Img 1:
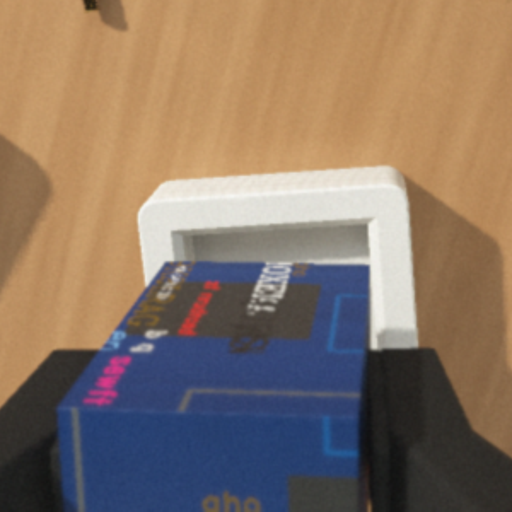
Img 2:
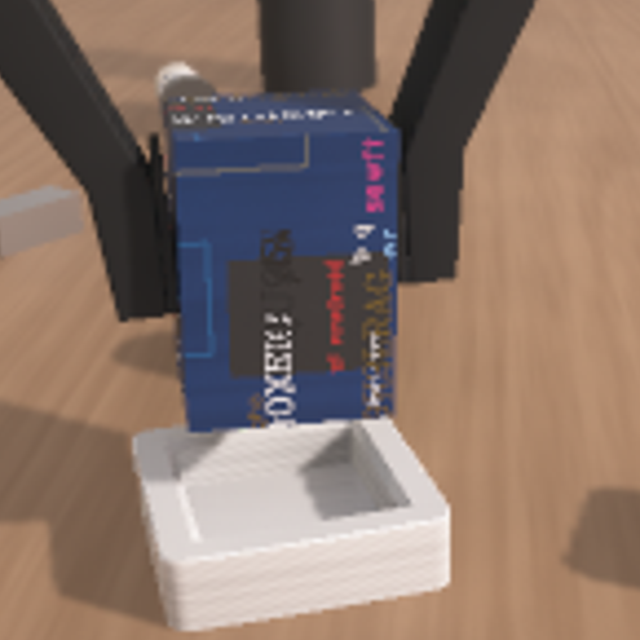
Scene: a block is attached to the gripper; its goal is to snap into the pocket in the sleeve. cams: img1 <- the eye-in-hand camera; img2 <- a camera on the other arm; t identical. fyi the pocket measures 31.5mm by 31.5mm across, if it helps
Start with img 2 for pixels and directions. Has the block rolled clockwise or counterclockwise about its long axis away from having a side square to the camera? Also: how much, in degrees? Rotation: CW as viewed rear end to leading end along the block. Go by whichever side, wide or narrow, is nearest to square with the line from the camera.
7.3° counterclockwise
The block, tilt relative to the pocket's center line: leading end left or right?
left
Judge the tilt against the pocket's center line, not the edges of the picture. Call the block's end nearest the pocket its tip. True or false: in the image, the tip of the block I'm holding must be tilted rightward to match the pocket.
True
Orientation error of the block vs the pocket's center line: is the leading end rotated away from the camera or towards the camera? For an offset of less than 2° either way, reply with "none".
none
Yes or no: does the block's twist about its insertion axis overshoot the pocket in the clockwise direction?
Yes
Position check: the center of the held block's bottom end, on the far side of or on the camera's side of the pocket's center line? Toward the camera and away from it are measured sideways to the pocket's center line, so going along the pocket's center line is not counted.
camera's side
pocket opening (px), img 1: (282, 321)
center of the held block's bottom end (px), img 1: (269, 358)
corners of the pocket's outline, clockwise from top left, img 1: (180, 238), (368, 226), (381, 402), (200, 412)
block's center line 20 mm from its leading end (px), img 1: (247, 429)
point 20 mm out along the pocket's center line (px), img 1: (269, 378)
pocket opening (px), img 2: (280, 471)
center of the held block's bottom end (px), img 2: (278, 383)
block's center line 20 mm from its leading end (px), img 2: (275, 263)
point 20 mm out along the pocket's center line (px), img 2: (273, 359)
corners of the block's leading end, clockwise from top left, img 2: (175, 353), (355, 340), (394, 417), (188, 433)
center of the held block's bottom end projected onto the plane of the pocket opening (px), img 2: (284, 475)
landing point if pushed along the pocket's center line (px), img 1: (279, 314)
